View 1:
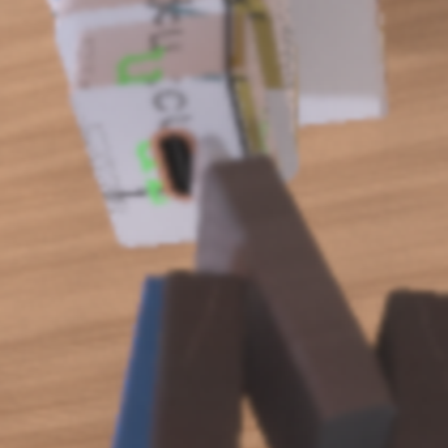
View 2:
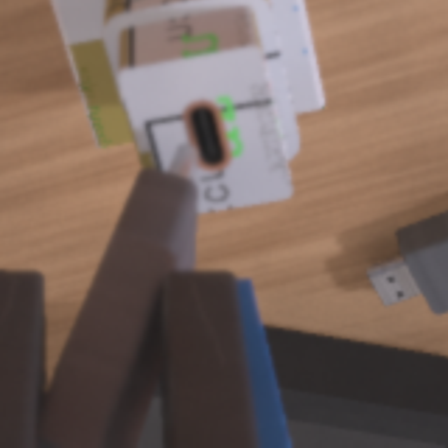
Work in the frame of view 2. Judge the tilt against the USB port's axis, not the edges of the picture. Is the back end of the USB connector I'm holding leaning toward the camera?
No.
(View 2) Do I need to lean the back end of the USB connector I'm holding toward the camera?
Yes.
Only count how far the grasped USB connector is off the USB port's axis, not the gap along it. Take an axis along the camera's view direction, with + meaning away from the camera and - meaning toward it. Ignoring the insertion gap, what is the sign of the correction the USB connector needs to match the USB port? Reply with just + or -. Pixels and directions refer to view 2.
-
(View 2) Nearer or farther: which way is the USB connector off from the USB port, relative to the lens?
Farther
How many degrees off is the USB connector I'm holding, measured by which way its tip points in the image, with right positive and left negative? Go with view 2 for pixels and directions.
19°
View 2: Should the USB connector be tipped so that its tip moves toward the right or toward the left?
Its tip should move toward the left.
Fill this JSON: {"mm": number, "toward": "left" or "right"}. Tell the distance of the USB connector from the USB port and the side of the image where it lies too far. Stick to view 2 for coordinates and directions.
{"mm": 3, "toward": "left"}
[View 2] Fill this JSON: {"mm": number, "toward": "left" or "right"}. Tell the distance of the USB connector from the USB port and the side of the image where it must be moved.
{"mm": 3, "toward": "right"}
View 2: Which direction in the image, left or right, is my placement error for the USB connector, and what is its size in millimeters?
Left, 3 mm
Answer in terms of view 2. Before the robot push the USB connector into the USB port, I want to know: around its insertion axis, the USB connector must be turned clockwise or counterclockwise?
Counterclockwise
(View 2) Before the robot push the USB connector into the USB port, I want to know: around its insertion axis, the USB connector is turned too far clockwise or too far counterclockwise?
Too far clockwise
